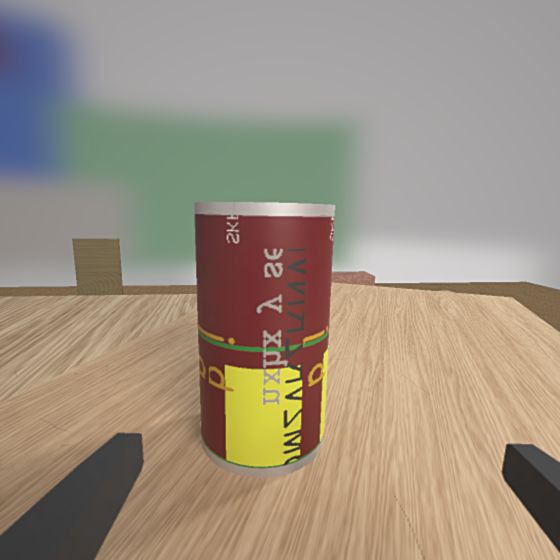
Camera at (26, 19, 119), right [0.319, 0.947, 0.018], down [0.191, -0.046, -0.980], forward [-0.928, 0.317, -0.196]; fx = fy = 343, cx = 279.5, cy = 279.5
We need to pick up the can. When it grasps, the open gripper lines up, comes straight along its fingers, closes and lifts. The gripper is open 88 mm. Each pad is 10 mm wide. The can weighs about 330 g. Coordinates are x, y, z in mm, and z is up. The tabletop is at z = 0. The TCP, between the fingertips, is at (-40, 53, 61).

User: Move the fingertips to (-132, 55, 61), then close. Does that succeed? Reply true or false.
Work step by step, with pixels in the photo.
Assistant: Open fingertips: (157, 328) and (335, 332)
Their height above the table: 61 mm
Way in: clear.
The fingers overlap it by 26 mm from their tips.
Width at the pads: 63 mm
Once gripped, the pads press on it about 15° from head-on.
Weight: about 330 g
Center of mass: (264, 325)
The pads can hold that.
Answer: true

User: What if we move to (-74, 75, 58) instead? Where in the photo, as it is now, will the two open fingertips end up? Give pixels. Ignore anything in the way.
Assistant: (215, 382) and (461, 388)

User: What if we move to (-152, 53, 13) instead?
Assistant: (157, 395) and (310, 399)
